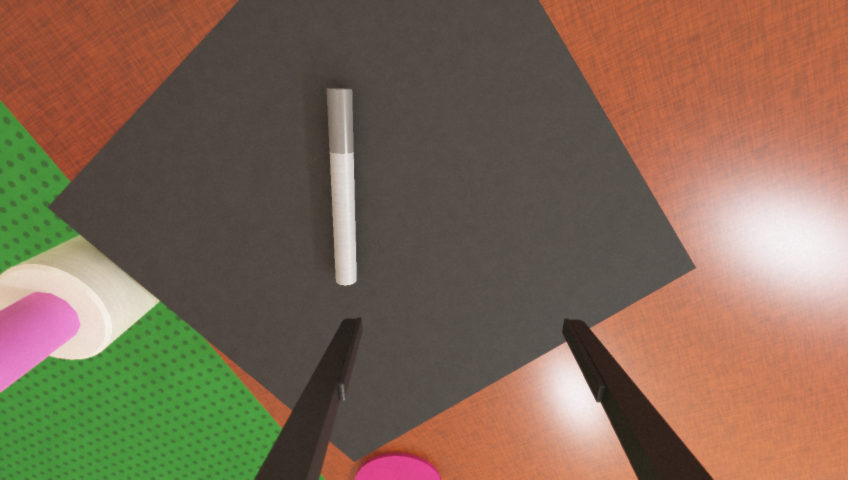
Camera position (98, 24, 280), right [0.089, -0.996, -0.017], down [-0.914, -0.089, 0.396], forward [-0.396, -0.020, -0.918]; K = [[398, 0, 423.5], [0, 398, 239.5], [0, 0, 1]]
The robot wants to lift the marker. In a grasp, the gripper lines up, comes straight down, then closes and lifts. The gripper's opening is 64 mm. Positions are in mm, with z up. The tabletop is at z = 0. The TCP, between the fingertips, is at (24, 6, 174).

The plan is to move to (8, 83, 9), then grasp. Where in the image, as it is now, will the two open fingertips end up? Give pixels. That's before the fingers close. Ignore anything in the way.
(290, 196) and (380, 196)

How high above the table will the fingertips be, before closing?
9 mm

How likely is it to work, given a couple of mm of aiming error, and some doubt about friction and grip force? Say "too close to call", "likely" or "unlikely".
too close to call

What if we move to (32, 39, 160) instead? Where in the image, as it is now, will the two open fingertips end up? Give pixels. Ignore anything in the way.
(273, 272) and (460, 273)

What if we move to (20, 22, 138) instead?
(338, 275) and (496, 275)

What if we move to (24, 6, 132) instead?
(378, 265) and (532, 265)

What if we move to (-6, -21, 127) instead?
(437, 323) and (577, 324)

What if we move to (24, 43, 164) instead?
(260, 297) and (447, 298)

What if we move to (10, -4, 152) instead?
(397, 322) and (565, 323)

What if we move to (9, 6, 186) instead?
(354, 387) and (564, 389)
